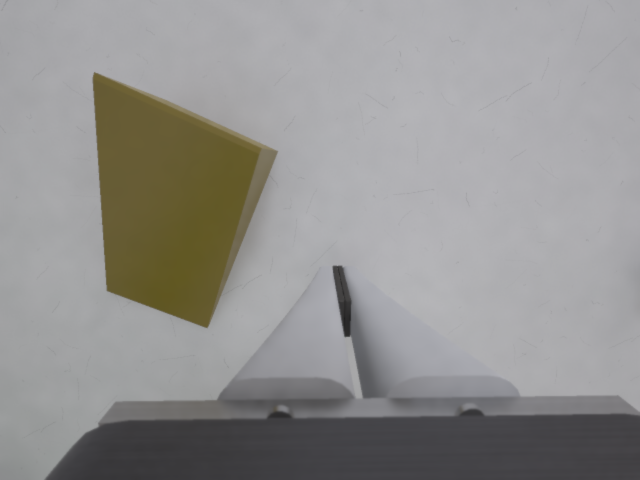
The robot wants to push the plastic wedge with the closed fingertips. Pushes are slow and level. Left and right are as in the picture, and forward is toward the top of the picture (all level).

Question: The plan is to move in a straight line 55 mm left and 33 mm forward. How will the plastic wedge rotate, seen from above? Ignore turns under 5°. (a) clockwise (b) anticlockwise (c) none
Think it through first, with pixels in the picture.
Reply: The push goes from [337, 280] to [216, 212].
In the picture, it goes mostly left.
The center of mass is at [185, 201]. Projected to the push's height, it's at [190, 199].
The push's line passes through the center of mass.
Pushing left, through the center of mass, slides it with almost no turn.
Answer: c
